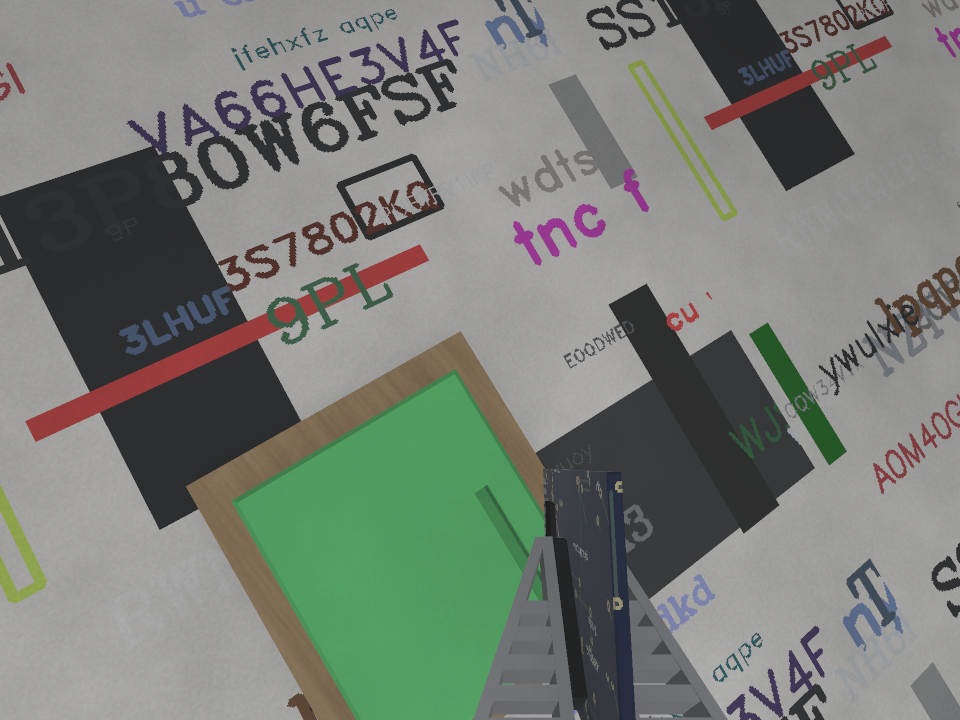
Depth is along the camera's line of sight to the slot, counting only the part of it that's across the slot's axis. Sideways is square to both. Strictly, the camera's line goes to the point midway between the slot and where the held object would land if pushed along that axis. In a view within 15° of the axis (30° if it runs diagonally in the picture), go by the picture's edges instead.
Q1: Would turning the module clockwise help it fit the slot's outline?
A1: No.
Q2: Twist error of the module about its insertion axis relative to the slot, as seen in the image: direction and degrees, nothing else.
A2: clockwise 32°
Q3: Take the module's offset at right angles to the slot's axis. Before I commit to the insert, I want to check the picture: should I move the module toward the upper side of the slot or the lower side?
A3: Move it toward the lower side in the picture.
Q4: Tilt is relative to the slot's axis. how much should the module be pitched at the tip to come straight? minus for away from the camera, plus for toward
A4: +11°
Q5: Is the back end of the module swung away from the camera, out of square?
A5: No
